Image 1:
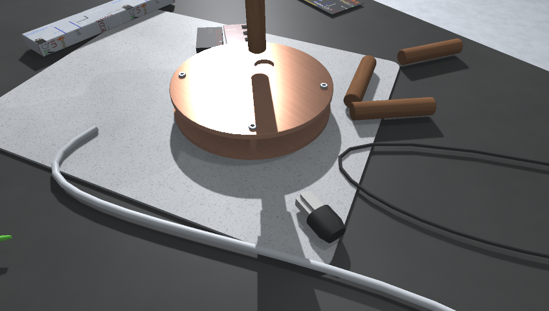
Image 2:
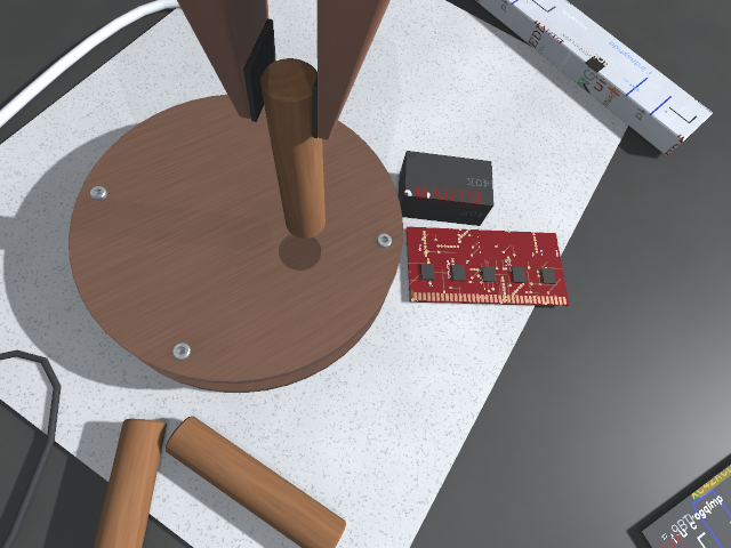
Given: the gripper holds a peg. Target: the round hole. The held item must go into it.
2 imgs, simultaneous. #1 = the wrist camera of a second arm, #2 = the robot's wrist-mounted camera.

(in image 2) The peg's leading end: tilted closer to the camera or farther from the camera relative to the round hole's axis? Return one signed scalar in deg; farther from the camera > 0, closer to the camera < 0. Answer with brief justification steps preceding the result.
Leading end at (305,222)
50 mm back along its center line: (295,126)
If it were straight, that would be at (305,132)
The difference has a component of 6.0 px farther from the camera
At about 2.93 px/mm, that's 6.0 / 2.93 = 2.0 mm
Its tail end leans asin(2.0 / 50) = 2° that way, so its leading end points closer to the camera
Answer: -2
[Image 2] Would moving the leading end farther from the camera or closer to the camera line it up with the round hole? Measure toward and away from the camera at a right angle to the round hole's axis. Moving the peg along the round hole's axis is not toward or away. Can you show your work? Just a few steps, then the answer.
Image 2: leading end at (305,222), round hole at (299,251)
Image 1: leading end at (257,49), round hole at (264,64)
Let g be the gap along the axis, d the offset away from image 2's camera, and s the offset to the right in image 2
s ≈ 2.3 mm
In image 2 it looks 10.6 mm out along the axis: 0.44 g + 0.9 d - 0.01 s = 10.6
In image 1 it looks 12.0 mm out along the axis: 0.85 g - 0.11 d + 0.51 s = 12.0
Solving: g = 13.4 mm, d = 5.2 mm
Answer: closer
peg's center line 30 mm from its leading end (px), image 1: (255,14)
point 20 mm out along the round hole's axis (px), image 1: (264,42)
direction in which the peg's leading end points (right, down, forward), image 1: [0.01, 0.67, 0.74]
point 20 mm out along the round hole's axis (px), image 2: (299,226)
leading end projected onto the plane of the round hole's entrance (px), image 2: (305,238)
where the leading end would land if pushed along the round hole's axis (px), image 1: (257,63)
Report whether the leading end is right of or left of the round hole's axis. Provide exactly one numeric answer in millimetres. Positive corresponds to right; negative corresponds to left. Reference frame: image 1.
-5.7
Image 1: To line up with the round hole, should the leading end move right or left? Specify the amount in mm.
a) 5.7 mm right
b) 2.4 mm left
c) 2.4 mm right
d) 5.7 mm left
a
